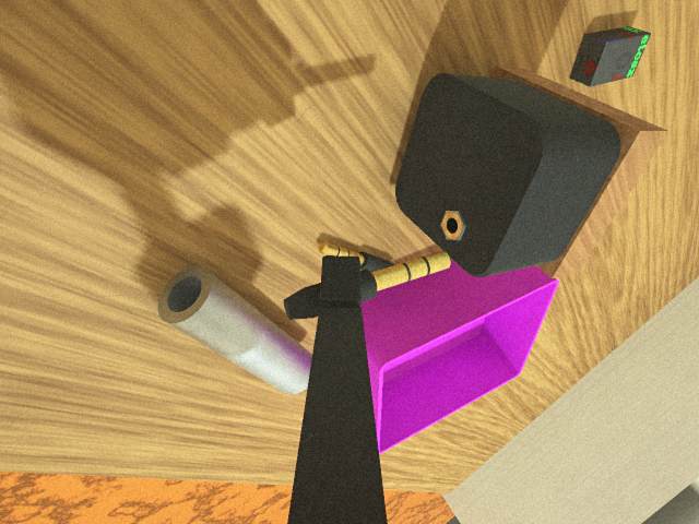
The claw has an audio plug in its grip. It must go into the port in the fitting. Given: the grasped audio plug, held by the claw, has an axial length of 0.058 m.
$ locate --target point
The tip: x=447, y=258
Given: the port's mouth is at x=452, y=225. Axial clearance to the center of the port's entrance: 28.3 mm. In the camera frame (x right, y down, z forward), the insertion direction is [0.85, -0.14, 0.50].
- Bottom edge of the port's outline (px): x=453, y=233
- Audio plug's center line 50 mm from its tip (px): x=312, y=301
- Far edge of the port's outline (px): x=446, y=226
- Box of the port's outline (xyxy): [446, 217, 457, 233]
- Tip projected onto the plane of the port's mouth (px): x=503, y=248

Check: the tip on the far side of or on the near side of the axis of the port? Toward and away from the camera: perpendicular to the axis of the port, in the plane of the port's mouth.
Near side

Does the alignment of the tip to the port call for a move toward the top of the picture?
Yes

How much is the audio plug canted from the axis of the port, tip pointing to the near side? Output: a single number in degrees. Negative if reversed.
11.0

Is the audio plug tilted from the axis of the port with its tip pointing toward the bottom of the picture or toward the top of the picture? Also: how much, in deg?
Up, 6.8 degrees

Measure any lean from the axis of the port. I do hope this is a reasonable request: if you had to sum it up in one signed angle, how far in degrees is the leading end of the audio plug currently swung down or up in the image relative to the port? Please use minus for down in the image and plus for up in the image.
+6.8°
